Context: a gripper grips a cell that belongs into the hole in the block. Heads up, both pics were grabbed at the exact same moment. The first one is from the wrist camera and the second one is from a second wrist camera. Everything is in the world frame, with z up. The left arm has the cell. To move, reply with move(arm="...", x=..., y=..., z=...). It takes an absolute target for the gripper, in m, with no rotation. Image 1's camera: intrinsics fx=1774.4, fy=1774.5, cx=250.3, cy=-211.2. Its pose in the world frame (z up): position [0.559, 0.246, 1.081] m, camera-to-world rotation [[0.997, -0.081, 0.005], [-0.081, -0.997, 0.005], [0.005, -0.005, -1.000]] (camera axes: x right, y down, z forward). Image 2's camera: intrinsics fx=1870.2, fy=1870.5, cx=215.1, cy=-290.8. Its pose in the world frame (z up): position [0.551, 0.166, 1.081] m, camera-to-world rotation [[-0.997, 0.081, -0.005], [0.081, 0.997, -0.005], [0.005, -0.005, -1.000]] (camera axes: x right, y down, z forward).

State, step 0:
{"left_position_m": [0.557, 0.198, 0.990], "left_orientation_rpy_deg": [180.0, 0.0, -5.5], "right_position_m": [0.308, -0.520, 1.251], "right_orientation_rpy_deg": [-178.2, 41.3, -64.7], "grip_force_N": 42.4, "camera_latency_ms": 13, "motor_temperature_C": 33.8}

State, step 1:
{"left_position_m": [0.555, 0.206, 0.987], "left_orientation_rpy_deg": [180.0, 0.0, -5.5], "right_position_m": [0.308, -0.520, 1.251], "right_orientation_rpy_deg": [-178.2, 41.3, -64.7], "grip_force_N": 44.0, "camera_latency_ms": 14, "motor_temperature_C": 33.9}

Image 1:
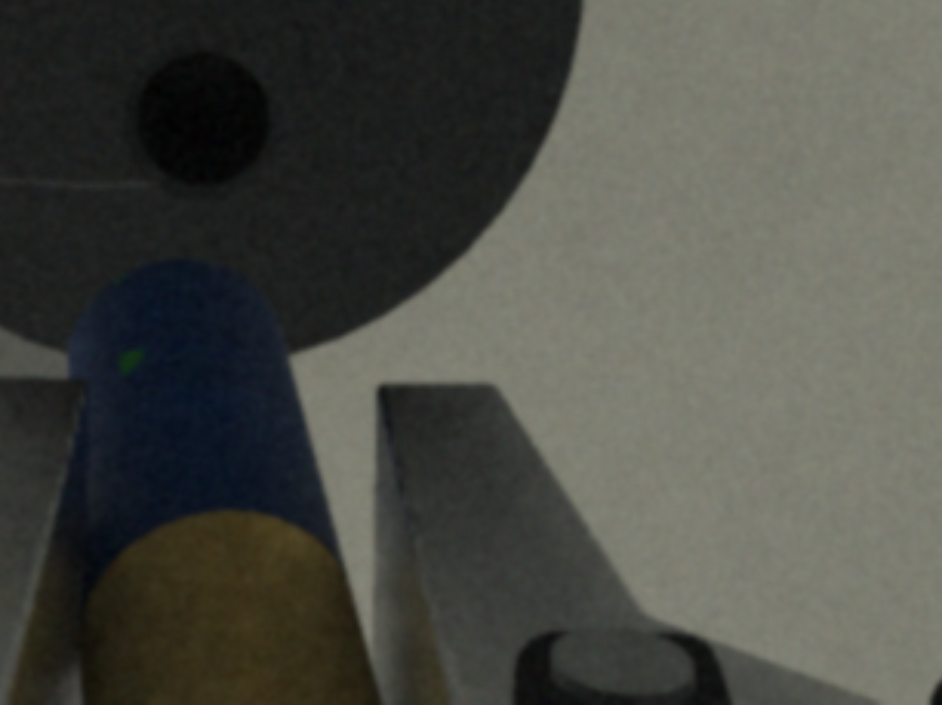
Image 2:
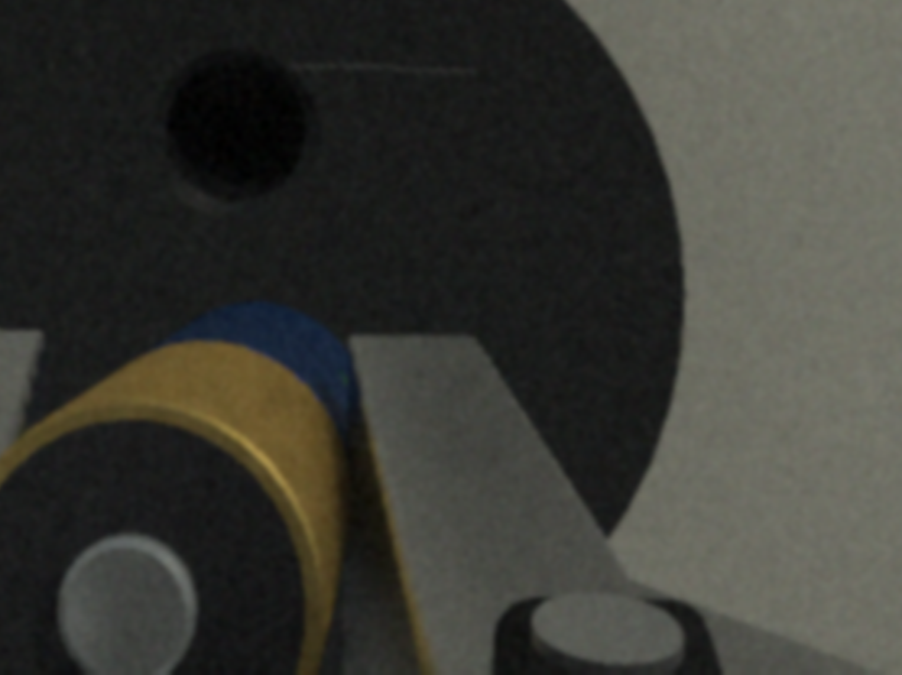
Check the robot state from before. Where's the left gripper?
[0.555, 0.206, 0.987]
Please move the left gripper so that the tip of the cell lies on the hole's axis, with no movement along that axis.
move(arm="left", x=0.555, y=0.206, z=0.987)
